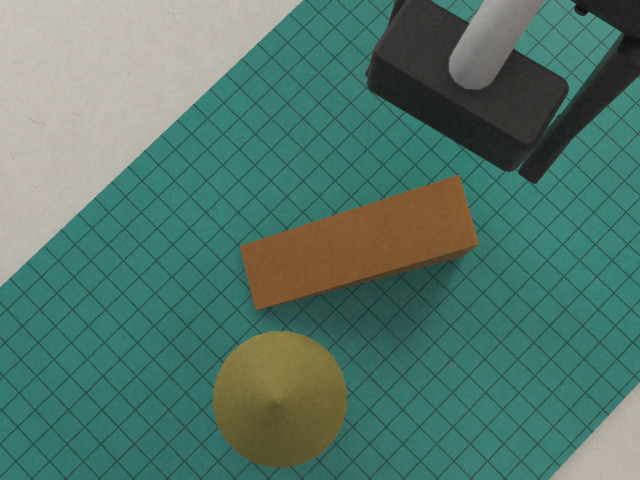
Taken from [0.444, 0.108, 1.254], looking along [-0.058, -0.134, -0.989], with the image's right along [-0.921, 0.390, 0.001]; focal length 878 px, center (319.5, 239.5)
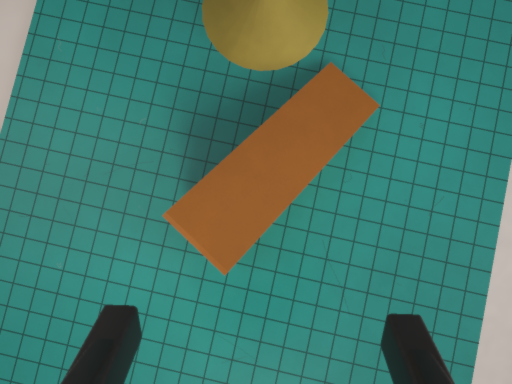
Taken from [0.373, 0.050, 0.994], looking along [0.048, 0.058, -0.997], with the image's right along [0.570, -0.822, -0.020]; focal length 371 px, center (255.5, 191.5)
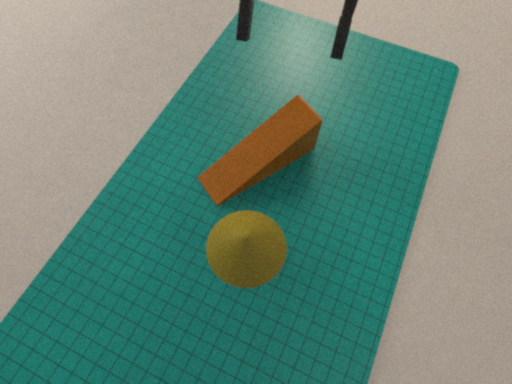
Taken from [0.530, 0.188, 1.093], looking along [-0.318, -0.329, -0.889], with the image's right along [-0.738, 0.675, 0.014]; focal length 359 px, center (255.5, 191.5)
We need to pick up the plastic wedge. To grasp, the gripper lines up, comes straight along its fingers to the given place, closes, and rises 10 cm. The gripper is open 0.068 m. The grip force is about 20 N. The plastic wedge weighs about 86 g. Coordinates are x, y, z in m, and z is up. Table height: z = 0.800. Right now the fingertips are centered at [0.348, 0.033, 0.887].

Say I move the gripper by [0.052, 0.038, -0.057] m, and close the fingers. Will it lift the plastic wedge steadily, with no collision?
No
